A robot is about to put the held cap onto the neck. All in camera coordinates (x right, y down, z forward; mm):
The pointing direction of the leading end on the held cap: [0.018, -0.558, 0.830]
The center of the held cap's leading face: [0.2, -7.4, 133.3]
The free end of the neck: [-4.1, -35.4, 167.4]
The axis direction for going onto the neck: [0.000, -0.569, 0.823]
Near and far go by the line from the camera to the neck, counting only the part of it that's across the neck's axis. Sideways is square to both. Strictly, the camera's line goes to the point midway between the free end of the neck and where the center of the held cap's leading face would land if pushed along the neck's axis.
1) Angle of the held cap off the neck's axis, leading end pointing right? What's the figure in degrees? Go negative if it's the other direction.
1

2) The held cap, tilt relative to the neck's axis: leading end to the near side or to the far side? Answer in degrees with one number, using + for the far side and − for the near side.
1

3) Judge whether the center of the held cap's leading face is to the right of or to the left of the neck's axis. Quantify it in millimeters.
right, 4.4 mm

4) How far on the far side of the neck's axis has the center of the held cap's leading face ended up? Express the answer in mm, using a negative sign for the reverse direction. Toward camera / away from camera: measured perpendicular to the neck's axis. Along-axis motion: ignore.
3.5
